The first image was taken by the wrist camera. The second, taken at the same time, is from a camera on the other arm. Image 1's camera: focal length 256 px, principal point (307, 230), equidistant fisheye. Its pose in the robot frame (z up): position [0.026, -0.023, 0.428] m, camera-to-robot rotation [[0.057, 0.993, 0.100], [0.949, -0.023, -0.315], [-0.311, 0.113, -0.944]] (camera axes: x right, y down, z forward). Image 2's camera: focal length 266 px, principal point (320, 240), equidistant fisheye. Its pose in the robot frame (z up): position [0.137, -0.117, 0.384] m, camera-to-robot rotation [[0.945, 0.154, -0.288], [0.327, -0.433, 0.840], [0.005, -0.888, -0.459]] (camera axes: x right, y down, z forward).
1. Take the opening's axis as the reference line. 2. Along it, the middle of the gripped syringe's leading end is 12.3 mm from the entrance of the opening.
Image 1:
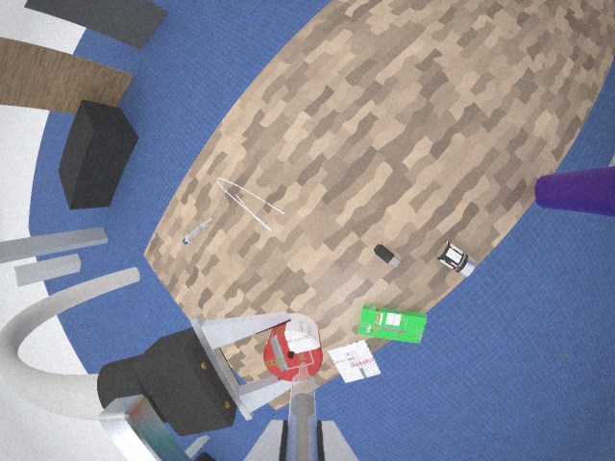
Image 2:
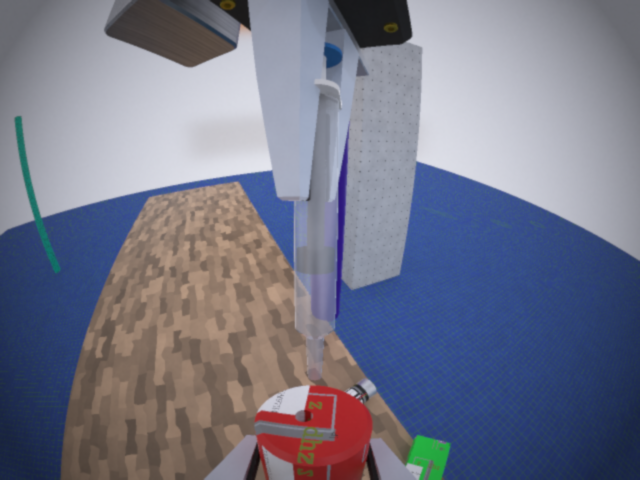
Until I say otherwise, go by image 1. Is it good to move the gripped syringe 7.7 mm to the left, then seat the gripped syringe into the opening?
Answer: Yes. It's already straight, so go ahead.
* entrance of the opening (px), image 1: (291, 355)
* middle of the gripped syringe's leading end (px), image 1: (303, 365)
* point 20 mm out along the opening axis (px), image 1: (289, 370)
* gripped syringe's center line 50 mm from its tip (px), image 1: (302, 419)
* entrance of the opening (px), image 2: (303, 415)
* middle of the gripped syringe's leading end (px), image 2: (314, 376)
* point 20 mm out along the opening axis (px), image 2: (302, 369)
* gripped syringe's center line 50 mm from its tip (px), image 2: (315, 222)
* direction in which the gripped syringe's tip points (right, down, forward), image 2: [-0.01, 0.99, 0.13]
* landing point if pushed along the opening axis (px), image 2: (314, 402)
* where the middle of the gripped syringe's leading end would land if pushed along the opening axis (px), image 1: (303, 355)
